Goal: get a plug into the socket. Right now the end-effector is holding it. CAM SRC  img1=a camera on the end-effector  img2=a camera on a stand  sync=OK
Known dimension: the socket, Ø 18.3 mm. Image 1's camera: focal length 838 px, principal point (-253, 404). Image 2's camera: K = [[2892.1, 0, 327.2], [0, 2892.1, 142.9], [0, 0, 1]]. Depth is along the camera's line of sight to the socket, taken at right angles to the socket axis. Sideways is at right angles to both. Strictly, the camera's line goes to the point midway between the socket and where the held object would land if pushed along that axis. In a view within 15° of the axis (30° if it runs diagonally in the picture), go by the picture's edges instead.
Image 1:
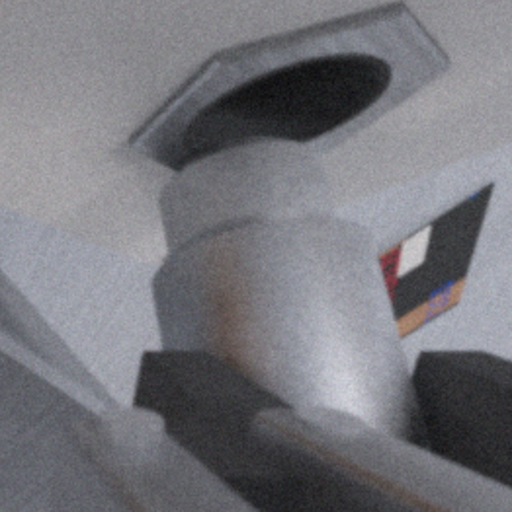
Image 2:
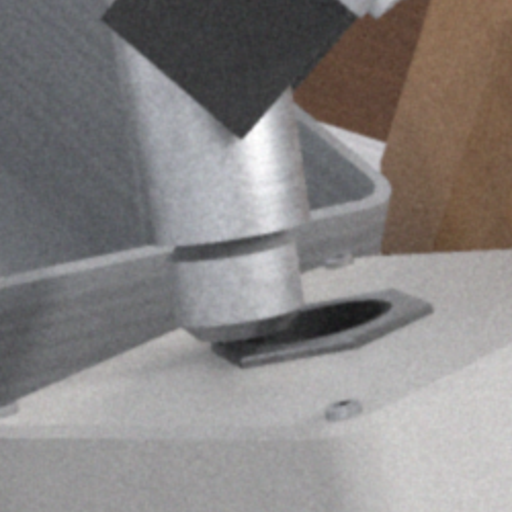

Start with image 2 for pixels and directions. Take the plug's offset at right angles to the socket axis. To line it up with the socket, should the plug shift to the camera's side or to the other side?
the camera's side
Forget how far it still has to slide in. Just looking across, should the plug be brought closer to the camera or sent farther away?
closer
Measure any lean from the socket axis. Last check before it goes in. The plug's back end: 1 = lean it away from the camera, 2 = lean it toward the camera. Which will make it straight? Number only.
2
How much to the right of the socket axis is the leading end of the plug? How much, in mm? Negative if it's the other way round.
-10.3
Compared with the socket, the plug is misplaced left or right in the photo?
Left
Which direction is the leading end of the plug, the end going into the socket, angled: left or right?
left
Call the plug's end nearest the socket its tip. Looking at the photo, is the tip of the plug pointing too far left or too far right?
It's pointing too far left.
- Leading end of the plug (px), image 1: (233, 167)
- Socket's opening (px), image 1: (281, 112)
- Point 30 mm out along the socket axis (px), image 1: (349, 365)
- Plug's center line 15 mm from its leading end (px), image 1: (257, 274)
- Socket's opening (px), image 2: (319, 322)
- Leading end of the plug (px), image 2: (243, 332)
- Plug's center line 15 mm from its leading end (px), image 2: (226, 223)
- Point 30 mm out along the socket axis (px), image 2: (268, 107)
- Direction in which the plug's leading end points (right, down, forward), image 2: [0.15, 0.99, 0.08]
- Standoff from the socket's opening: 0.8 mm
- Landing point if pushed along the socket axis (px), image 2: (244, 338)
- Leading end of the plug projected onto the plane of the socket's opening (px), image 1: (231, 161)
